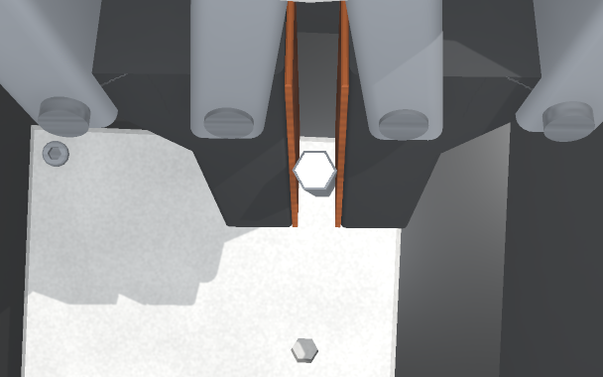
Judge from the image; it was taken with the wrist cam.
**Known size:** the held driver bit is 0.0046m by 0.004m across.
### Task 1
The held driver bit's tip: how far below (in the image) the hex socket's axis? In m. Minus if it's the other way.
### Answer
-0.031
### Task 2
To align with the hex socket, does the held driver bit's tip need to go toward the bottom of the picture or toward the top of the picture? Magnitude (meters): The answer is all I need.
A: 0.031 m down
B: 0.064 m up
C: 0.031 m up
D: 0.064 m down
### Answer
A
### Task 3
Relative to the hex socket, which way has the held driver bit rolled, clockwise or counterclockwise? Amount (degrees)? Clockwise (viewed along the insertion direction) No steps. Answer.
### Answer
Counterclockwise, 2 deg
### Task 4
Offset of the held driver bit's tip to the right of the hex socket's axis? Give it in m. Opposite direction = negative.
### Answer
0.003
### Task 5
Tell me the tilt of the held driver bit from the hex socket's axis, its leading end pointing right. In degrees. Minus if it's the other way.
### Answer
1
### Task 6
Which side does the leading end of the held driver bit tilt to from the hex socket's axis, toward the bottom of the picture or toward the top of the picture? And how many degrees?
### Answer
Up, 1 deg
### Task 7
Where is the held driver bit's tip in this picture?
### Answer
(322, 185)
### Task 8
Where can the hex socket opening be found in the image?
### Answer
(304, 350)
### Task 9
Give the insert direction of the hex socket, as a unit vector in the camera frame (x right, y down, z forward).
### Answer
[0.00, -0.01, 1.00]
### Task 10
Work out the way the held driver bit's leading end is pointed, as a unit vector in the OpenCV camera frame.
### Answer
[0.02, -0.04, 1.00]
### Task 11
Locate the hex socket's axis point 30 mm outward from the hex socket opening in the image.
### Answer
(301, 375)
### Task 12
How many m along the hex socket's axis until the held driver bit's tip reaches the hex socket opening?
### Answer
Can't tell exactly from nearly end-on: probably 0.002 to 0.021 m. A side view would settle it.
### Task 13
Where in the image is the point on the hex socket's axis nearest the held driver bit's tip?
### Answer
(303, 363)
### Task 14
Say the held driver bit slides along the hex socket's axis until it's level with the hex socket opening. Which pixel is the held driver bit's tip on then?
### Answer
(322, 189)
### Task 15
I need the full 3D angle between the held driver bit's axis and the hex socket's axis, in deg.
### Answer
2 deg
